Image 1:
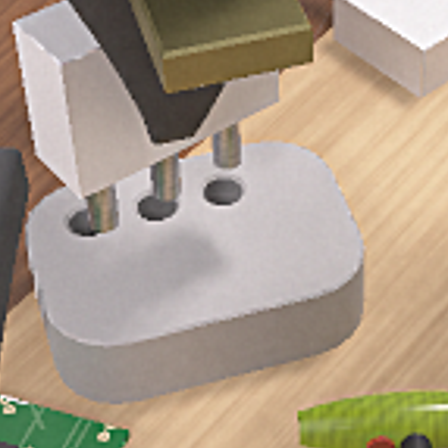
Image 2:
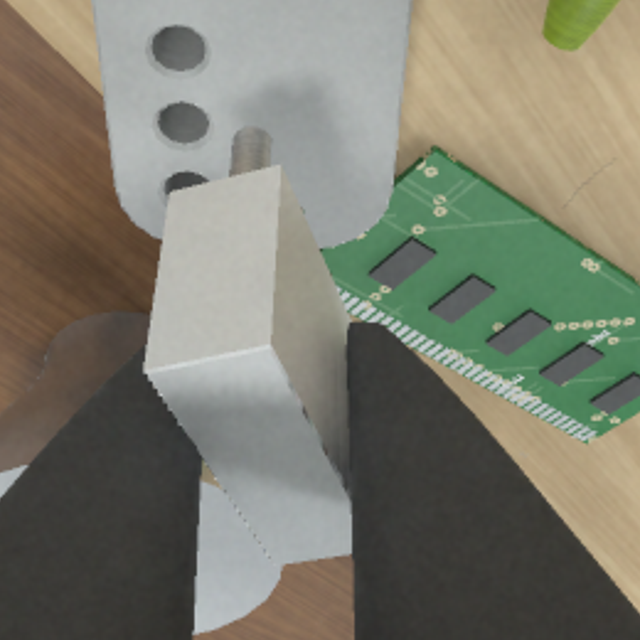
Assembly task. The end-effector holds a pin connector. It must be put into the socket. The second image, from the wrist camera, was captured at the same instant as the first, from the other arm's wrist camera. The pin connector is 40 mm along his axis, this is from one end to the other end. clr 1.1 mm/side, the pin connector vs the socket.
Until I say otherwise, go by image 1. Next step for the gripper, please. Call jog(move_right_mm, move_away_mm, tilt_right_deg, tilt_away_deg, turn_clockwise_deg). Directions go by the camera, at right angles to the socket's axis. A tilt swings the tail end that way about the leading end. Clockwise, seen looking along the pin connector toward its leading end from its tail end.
jog(-2.1, 13.8, 0, -2, 20)
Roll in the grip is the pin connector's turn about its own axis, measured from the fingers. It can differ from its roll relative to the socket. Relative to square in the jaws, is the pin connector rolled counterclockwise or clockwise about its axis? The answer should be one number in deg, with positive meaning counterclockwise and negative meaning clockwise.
20.0
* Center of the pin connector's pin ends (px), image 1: (167, 190)
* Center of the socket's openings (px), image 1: (156, 204)
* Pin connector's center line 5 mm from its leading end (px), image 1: (164, 168)
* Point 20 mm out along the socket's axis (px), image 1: (146, 121)
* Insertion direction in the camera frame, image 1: [-0.03, 0.70, 0.72]
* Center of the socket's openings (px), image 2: (183, 126)
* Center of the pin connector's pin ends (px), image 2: (285, 213)
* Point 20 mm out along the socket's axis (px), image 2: (173, 229)
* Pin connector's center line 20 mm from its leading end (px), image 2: (279, 330)
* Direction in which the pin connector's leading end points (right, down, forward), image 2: [0.03, -0.76, 0.65]
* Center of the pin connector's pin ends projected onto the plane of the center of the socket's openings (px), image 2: (286, 129)
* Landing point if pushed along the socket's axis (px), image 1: (175, 259)
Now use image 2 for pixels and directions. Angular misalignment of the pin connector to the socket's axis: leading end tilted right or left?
Right
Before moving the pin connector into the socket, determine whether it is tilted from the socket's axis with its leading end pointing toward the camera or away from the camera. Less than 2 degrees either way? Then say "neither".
neither
